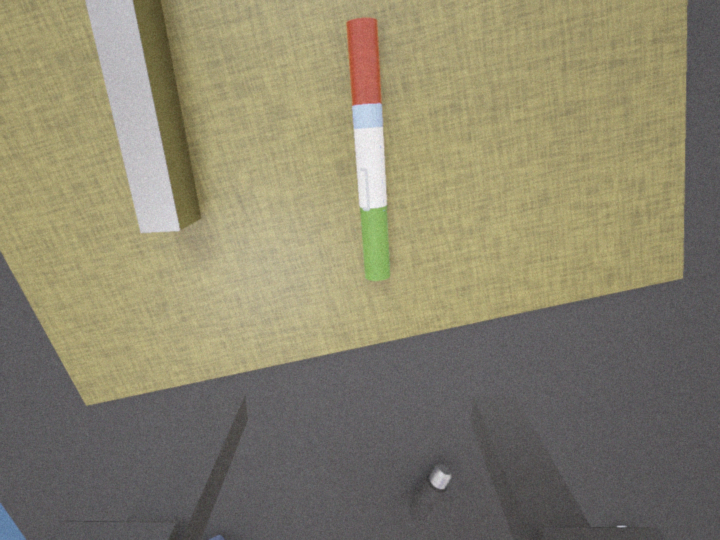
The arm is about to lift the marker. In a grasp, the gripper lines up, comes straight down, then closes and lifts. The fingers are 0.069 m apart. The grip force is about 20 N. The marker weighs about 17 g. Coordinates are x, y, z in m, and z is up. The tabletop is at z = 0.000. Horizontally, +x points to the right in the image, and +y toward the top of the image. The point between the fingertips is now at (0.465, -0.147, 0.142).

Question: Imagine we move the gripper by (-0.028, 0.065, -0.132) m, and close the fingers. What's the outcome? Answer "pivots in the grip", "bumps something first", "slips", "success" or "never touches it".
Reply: bumps something first

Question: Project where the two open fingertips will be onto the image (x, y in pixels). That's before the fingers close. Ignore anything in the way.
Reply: (250, 159) and (371, 160)

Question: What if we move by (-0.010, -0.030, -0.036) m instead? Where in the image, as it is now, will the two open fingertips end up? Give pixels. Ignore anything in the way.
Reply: (253, 409) and (417, 411)

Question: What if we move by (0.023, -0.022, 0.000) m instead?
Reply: (325, 460) and (535, 462)

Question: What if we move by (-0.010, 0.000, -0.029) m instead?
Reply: (243, 354) and (425, 356)

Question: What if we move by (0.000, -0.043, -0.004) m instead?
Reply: (262, 497) and (456, 499)
